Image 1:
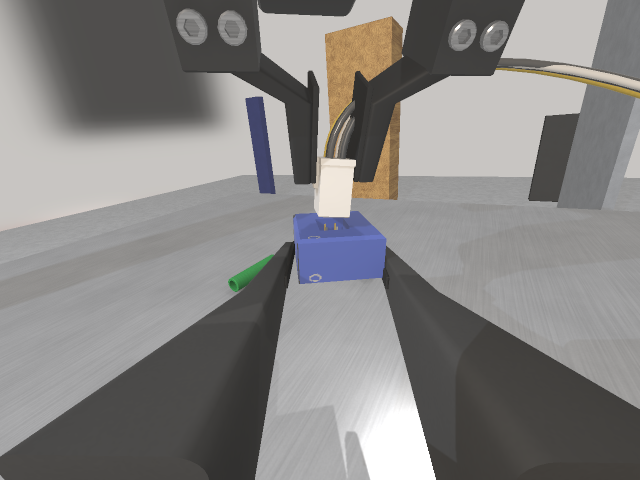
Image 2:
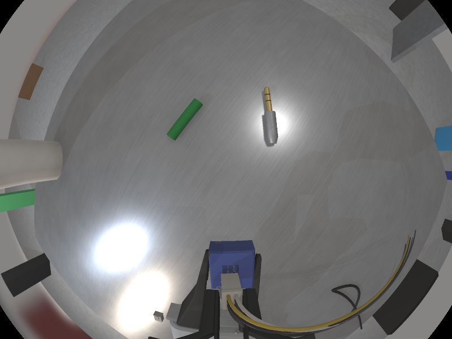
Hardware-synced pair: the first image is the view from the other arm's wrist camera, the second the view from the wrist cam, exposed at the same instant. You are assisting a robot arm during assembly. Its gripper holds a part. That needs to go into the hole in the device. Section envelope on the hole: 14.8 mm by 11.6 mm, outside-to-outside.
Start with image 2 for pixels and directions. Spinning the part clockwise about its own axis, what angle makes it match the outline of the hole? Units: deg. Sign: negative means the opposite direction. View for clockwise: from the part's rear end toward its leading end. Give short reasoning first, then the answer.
Across its leading end, its midline runs from (221, 281) to (237, 280)
Matched to the hole, that would run from (221, 281) to (237, 280)
So it's rolled about 0°
Answer: 0
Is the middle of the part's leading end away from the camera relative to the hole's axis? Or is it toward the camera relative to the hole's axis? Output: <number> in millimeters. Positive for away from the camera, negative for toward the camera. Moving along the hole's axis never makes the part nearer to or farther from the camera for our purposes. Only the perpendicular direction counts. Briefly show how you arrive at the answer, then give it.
Image 2: leading end at (229, 281), hole at (231, 273)
Image 1: leading end at (330, 212), hole at (332, 223)
Let g be the gap along the axis, d the offset away from image 2's camera, and s the offset to the right in image 2
s ≈ -1.1 mm
In image 2 it looks 5.3 mm out along the axis: 0.62 g + 0.78 d + 0.01 s = 5.3
In image 1 it looks 4.0 mm out along the axis: 0.95 g - 0.29 d + 0.05 s = 4.0
Solving: g = 5.1 mm, d = 2.7 mm
Answer: 2.7
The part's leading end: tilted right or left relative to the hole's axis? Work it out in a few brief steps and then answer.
Leading end at (229, 281)
10 mm back along its center line: (230, 290)
If it were straight, that would be at (229, 291)
The difference has a component of 1.2 px right
At about 1.66 px/mm, that's 1.2 / 1.66 = 0.7 mm
Its rear end leans asin(0.7 / 10) = 4° that way, so its leading end points left
Answer: left
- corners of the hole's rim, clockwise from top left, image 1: (315, 219), (342, 217), (351, 228), (319, 230)
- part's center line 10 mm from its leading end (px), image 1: (332, 185)
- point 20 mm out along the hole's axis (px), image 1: (332, 170)
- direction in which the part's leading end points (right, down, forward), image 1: [-0.06, 0.95, 0.32]
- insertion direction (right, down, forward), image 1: [0.01, 0.94, 0.35]
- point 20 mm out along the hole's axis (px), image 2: (231, 293)
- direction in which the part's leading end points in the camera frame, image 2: [-0.06, -0.01, 1.00]
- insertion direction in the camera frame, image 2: [0.01, -0.04, 1.00]
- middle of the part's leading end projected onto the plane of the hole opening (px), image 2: (229, 276)
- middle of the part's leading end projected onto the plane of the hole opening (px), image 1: (330, 226)
